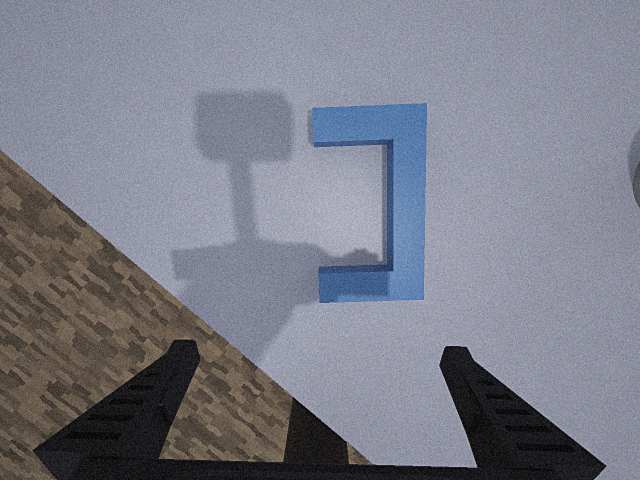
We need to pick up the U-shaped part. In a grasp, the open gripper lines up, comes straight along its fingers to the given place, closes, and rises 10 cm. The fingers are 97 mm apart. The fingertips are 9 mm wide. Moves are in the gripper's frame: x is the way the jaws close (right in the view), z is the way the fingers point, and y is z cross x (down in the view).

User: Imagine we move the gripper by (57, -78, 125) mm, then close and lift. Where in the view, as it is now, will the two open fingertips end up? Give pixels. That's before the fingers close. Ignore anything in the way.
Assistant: (338, 111) and (489, 114)

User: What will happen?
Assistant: The fingers miss it, and close on air.
